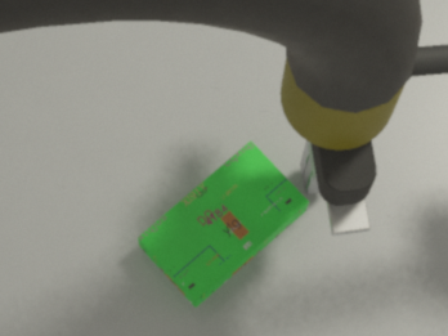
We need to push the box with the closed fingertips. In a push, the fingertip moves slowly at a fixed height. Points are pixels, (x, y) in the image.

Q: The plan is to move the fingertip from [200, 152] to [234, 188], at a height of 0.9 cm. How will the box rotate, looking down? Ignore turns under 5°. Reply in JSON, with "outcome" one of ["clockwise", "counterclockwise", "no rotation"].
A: {"outcome": "clockwise"}
